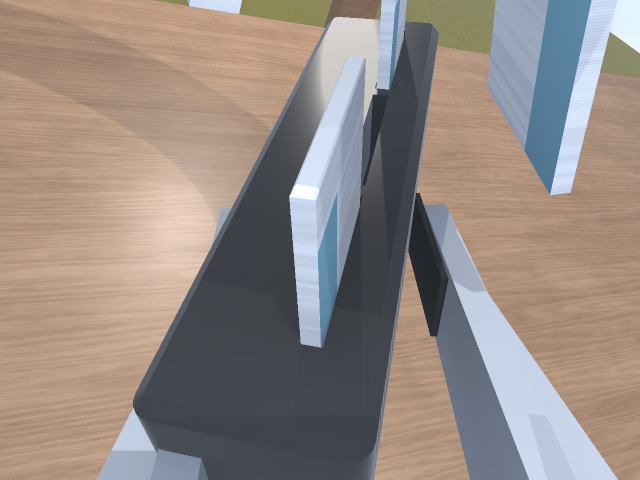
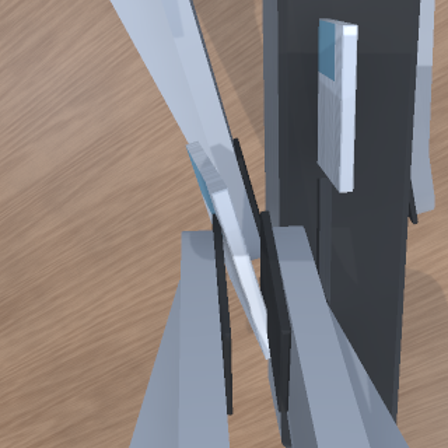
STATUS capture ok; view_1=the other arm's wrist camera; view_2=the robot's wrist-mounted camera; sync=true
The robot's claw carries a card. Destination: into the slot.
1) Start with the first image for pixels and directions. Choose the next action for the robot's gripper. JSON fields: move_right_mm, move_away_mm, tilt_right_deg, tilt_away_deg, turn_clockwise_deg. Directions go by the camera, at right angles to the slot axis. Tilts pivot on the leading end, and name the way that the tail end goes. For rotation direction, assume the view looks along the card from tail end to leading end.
{"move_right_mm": -20.1, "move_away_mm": 9.3, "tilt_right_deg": 6, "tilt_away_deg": 0, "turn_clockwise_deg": 15}
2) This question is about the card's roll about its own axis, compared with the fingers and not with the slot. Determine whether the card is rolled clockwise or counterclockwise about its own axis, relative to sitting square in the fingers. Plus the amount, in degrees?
15° counterclockwise
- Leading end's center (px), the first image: [522, 134]
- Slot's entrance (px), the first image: [369, 135]
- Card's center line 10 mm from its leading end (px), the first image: [535, 55]
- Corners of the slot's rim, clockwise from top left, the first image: [372, 94], [388, 95], [365, 185], [345, 183]
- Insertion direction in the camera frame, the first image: [0.02, 0.72, 0.70]
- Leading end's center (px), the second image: [214, 211]
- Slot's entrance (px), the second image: [323, 244]
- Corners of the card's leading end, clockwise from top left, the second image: [185, 144], [197, 140], [240, 272], [229, 276]
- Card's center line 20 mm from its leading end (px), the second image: [233, 248]
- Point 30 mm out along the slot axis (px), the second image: [358, 309]
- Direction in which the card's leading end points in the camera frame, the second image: [-0.15, -0.35, 0.92]
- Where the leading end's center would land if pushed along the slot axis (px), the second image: [212, 197]
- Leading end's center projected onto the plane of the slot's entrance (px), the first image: [507, 190]
